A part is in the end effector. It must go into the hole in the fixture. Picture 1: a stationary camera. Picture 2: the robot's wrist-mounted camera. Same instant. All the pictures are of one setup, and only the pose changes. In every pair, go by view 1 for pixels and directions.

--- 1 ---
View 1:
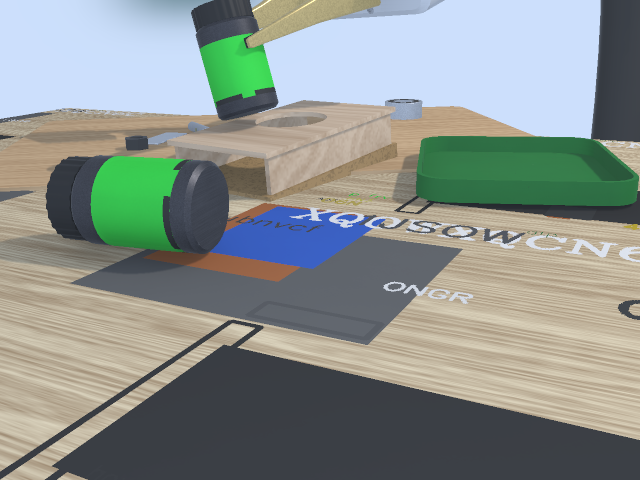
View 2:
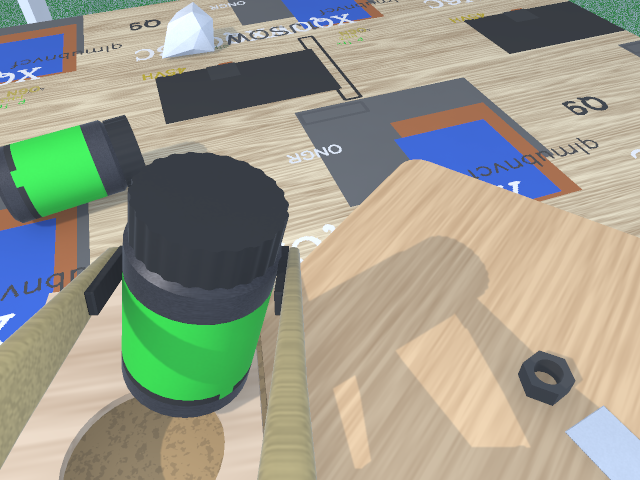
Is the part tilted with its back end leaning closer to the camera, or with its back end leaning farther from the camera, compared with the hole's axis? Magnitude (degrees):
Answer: 14° farther
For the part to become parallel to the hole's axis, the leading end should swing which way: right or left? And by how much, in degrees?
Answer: 10° left
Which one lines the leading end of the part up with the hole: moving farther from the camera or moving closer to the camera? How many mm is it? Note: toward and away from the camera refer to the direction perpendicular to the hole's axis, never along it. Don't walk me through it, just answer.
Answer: 9 mm farther
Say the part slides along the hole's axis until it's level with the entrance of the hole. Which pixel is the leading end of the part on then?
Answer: x=250, y=125
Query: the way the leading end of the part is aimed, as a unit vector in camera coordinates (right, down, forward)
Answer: [0.25, 0.96, 0.13]

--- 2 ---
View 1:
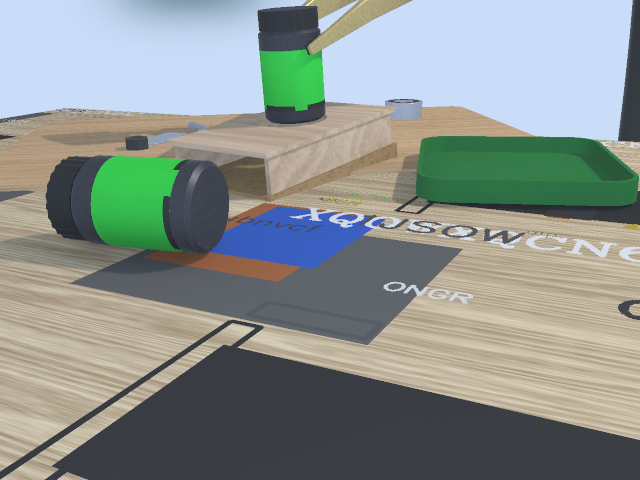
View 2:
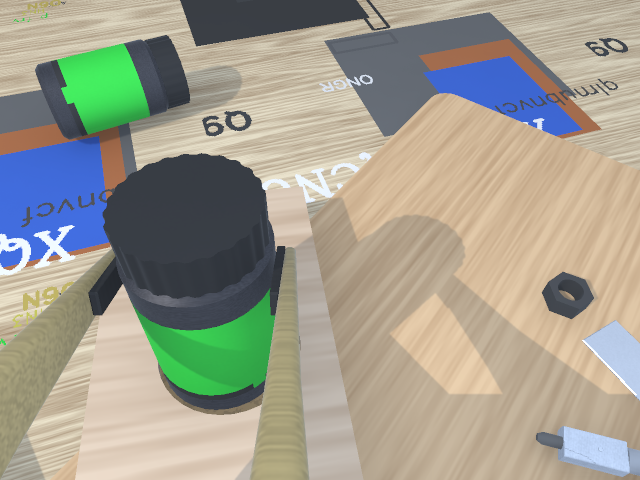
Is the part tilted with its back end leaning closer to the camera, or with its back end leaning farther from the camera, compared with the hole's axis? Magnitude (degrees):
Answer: 0°
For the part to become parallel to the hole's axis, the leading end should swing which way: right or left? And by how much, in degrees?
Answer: 0°
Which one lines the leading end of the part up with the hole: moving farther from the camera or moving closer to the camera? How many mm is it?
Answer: 2 mm closer
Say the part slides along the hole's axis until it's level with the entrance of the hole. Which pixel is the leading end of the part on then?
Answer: x=295, y=118
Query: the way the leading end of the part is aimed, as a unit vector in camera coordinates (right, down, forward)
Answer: [0.06, 0.93, 0.37]

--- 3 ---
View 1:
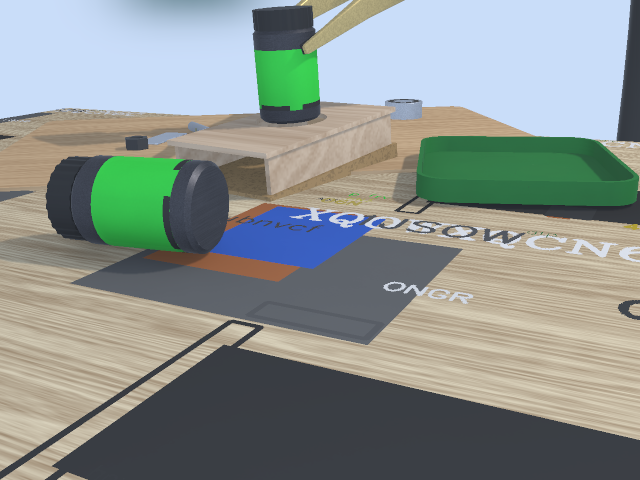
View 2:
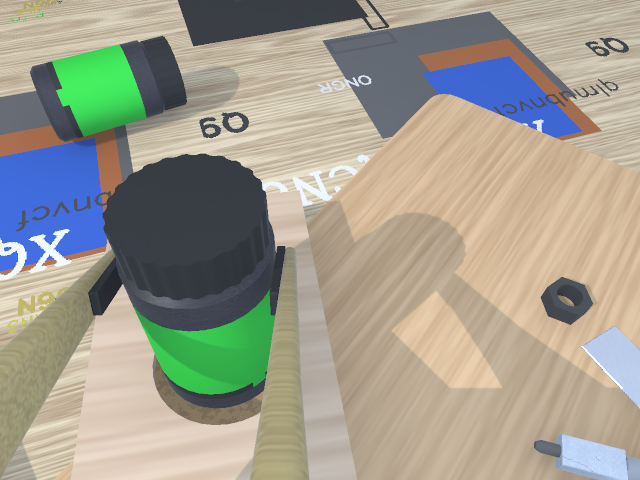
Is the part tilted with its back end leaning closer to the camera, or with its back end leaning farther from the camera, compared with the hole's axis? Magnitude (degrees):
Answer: 0°
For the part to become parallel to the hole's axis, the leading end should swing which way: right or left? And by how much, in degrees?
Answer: 0°
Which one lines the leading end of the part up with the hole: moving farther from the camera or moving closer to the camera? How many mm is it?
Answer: 0 mm
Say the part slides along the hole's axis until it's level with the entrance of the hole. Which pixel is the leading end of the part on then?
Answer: x=290, y=119
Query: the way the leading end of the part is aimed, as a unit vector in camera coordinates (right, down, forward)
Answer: [0.06, 0.93, 0.36]

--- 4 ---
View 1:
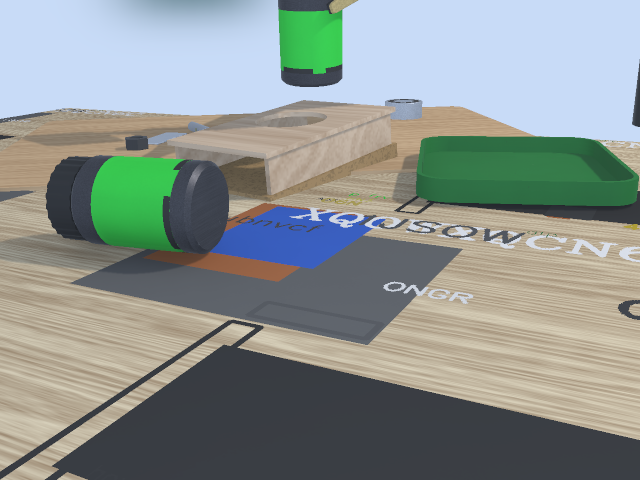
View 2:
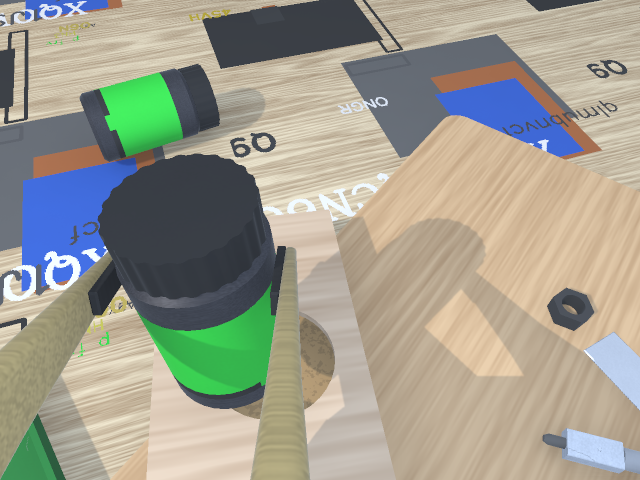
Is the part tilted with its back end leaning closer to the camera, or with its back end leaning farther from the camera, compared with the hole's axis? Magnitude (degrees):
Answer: 3° closer
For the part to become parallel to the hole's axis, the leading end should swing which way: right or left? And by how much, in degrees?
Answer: 2° right
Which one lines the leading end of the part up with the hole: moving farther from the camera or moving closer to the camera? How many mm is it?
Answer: 0 mm
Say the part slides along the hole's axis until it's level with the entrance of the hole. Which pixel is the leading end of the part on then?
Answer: x=314, y=117
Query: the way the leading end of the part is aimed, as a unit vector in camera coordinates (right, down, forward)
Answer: [0.02, 0.91, 0.41]

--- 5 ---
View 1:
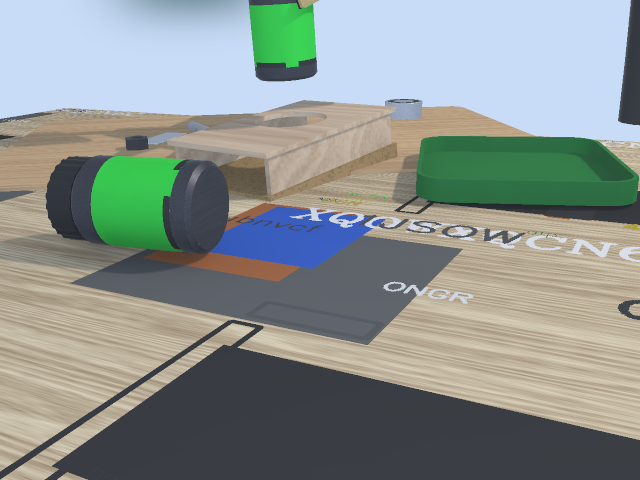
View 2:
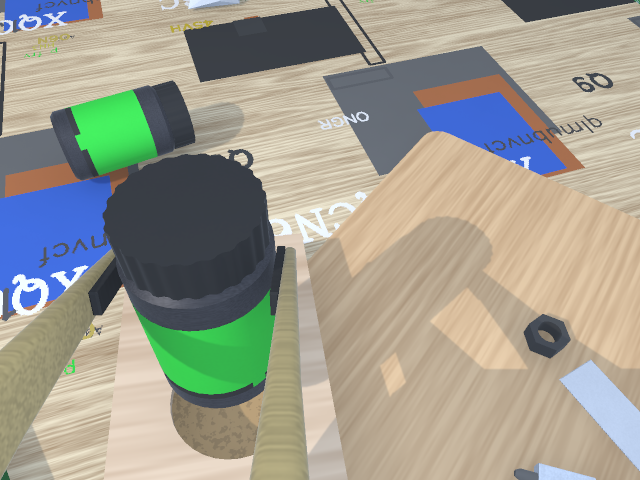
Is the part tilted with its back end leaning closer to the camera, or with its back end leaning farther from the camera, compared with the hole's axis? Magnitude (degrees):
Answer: 0°
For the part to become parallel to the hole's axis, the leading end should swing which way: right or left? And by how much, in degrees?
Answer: 0°
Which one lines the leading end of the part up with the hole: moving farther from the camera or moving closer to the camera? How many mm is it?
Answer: 1 mm farther
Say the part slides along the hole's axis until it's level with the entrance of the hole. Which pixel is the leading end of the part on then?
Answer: x=290, y=119
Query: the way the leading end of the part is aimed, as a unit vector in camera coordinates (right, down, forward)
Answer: [0.06, 0.93, 0.36]
